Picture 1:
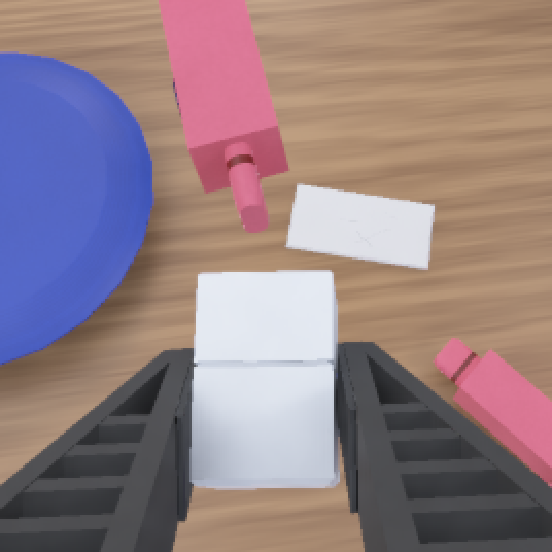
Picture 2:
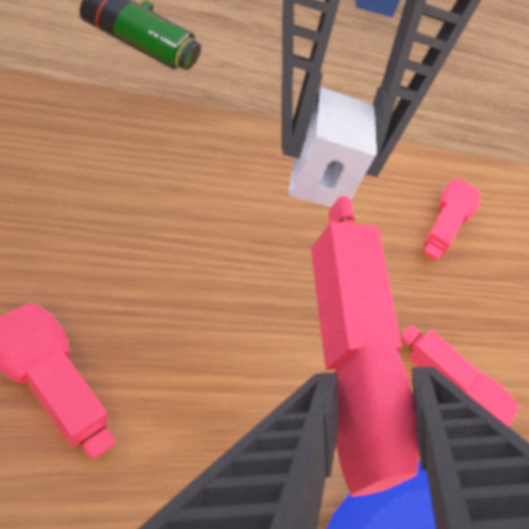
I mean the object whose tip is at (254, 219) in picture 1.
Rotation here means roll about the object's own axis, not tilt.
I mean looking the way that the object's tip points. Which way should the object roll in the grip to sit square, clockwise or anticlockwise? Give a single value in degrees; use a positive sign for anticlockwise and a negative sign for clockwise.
28

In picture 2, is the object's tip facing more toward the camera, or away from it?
Away
